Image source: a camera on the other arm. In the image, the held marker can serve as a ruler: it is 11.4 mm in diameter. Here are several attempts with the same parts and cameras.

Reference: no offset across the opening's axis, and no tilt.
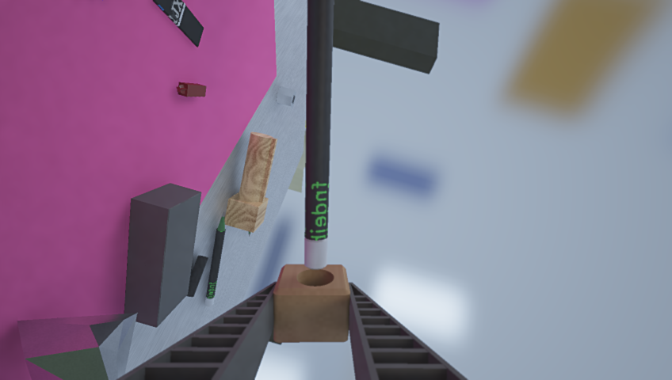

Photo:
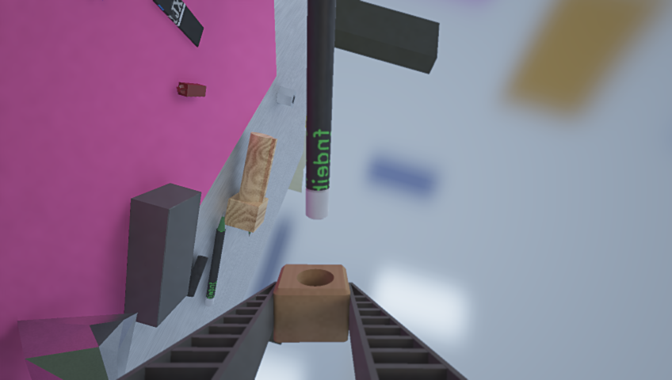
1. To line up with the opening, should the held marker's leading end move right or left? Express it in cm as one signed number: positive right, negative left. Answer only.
0.0
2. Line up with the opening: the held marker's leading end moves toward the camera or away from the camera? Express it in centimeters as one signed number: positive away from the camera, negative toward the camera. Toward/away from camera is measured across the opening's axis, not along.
-0.4
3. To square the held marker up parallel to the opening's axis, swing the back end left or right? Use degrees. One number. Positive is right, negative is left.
0

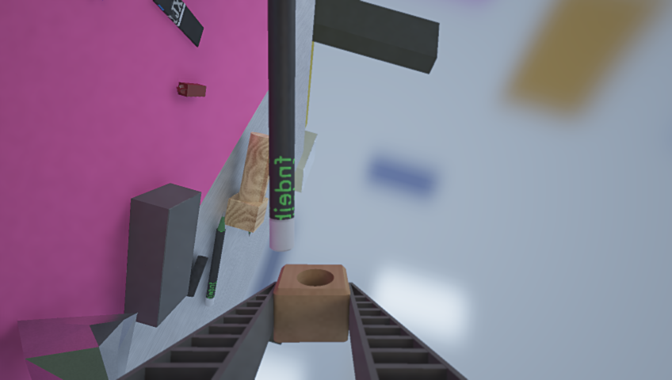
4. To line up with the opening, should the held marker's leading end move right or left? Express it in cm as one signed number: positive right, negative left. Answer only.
1.6
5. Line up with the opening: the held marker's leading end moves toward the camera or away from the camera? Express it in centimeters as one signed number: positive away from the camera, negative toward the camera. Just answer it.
0.5
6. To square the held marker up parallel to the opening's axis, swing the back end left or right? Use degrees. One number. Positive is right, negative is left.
0

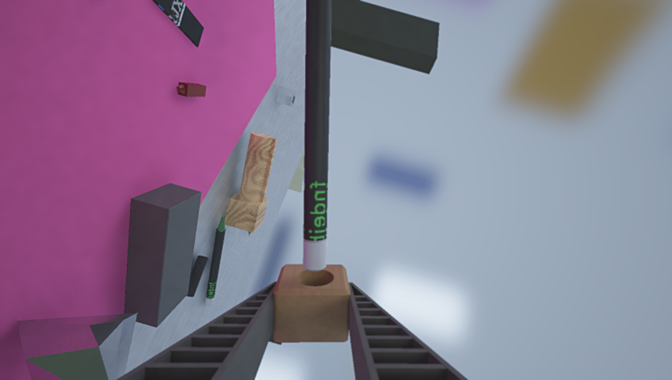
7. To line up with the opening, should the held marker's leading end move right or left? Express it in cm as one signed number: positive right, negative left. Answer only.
0.1
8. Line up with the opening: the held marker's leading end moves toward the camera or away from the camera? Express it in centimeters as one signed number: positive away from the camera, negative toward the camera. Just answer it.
0.2
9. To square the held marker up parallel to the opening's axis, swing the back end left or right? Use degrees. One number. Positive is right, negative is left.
0

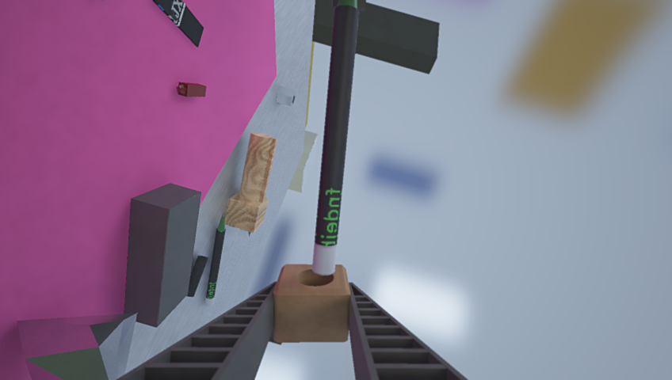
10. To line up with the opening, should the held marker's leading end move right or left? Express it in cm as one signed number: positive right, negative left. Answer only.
-0.4
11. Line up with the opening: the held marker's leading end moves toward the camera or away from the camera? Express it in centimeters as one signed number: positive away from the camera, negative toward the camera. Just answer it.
0.0
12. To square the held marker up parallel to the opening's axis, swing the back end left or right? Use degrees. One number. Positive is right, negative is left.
-4

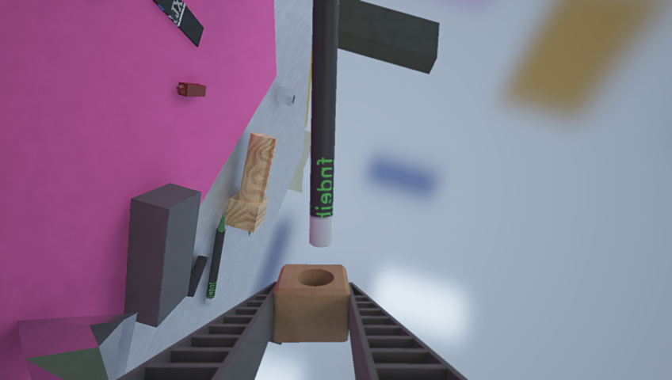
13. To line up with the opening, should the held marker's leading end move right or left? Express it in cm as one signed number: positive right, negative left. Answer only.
-0.2
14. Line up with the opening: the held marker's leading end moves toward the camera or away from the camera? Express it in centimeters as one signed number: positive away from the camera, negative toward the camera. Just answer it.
-0.1
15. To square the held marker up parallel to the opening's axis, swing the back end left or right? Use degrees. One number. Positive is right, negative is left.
0

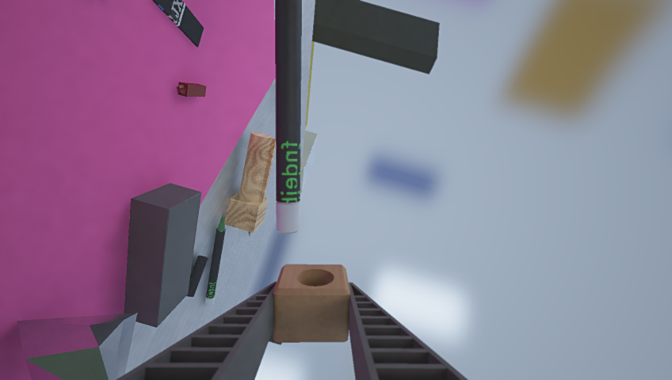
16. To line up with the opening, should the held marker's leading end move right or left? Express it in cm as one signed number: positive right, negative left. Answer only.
1.4
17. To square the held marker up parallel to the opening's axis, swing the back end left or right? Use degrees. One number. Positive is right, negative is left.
0

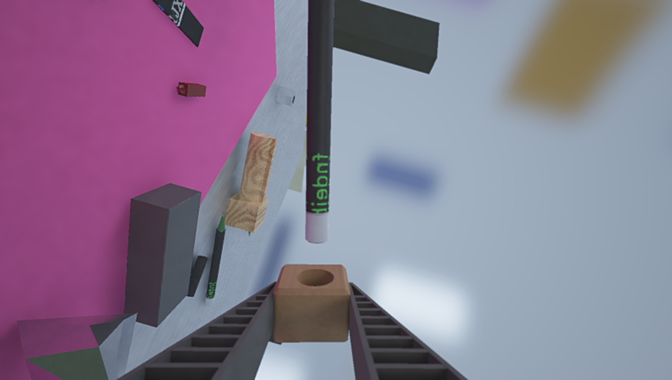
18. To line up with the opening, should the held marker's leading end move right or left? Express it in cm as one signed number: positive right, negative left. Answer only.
0.0
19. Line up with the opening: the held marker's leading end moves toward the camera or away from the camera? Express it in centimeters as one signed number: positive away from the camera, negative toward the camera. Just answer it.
-0.1
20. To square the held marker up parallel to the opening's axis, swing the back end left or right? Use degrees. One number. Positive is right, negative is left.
0
